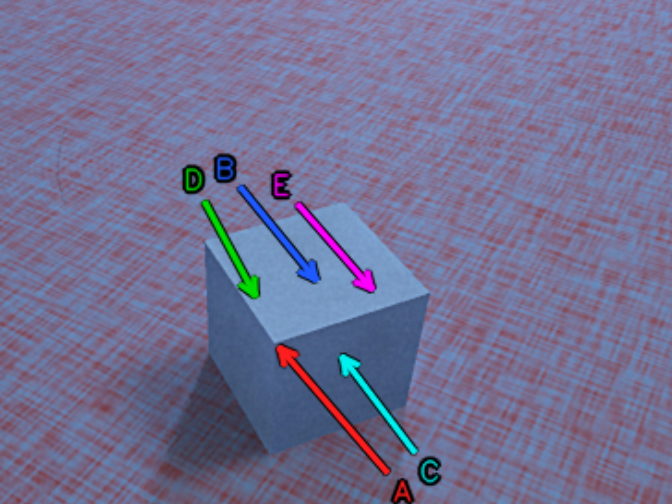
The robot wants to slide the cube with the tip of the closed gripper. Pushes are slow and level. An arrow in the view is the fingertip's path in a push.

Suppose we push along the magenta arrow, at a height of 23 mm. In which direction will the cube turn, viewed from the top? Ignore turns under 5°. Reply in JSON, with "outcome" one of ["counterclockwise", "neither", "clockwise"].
{"outcome": "clockwise"}
